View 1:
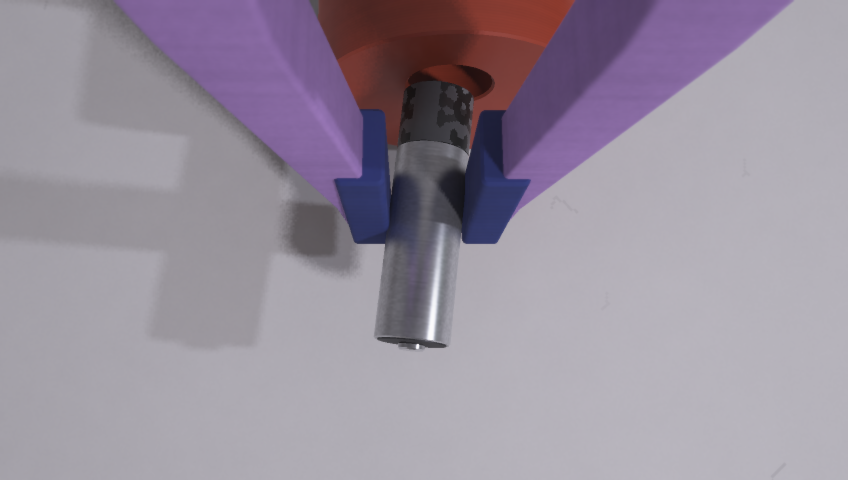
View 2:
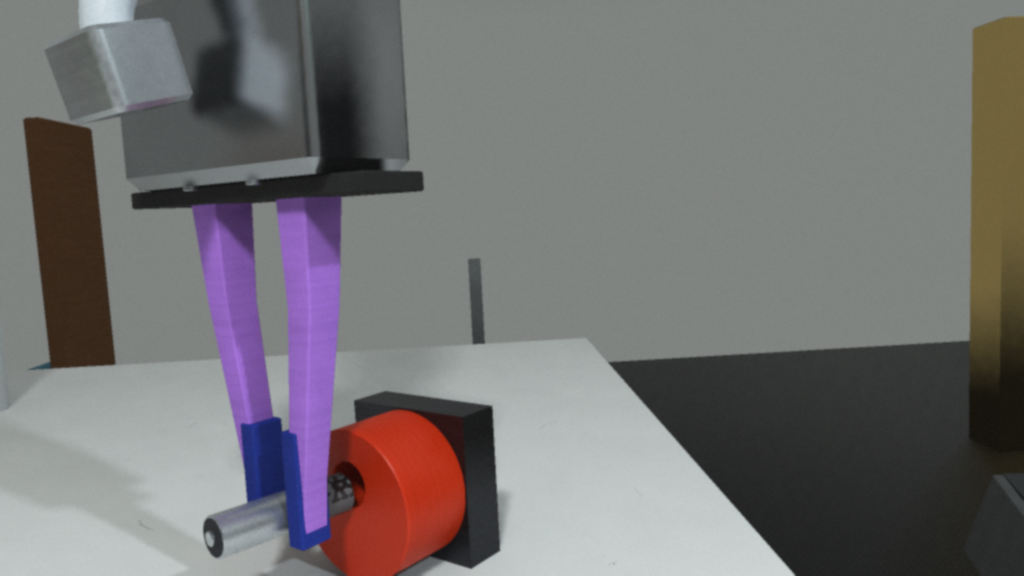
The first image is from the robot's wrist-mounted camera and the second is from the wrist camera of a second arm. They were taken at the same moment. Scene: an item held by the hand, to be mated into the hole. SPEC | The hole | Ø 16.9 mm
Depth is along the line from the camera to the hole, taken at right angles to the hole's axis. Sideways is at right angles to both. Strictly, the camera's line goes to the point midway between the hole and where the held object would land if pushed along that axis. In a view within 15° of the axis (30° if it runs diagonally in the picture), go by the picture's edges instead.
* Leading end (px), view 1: (439, 95)
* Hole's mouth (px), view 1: (449, 85)
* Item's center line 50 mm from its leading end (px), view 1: (411, 343)
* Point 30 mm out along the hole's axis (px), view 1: (452, 232)
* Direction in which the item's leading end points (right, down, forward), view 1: [0.10, -0.96, 0.25]
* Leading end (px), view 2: (343, 491)
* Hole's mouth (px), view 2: (348, 484)
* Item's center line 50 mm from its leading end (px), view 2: (212, 537)
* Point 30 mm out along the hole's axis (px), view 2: (280, 512)
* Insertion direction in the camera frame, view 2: [0.59, -0.11, 0.80]
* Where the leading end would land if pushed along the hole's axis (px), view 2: (345, 491)
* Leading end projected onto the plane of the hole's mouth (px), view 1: (439, 91)
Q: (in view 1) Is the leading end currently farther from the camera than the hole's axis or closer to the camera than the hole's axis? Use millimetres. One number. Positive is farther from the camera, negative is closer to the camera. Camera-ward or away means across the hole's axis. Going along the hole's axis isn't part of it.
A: 2.6
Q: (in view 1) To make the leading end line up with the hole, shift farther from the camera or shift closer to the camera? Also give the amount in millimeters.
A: Closer, 2.6 mm
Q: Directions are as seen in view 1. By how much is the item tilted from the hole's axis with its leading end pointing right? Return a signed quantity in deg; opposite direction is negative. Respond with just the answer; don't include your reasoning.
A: 6
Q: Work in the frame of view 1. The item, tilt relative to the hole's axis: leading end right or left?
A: Right
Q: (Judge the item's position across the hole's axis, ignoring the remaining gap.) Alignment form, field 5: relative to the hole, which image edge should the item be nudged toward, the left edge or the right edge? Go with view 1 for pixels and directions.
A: Right edge
